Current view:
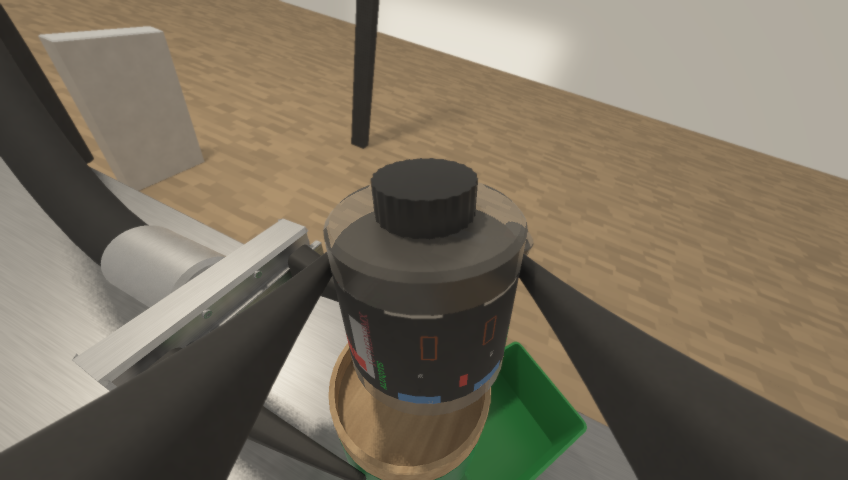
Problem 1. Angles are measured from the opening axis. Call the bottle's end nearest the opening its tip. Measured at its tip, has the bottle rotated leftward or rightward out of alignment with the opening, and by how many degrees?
Rightward, 2°
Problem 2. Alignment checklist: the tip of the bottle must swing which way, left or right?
left
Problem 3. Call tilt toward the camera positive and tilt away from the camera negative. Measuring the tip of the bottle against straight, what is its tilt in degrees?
+5°
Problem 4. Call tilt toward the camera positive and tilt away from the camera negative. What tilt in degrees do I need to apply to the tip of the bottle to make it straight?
-5°
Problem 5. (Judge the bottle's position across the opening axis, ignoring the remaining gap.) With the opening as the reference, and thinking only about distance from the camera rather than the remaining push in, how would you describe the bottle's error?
Further from the camera than the target
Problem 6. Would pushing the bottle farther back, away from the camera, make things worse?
Yes
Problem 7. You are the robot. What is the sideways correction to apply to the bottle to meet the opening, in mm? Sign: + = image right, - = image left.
-7.1 mm
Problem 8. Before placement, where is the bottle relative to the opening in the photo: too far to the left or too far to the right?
It's too far to the right.
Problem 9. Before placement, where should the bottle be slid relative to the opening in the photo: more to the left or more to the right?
It should be slid more to the left.
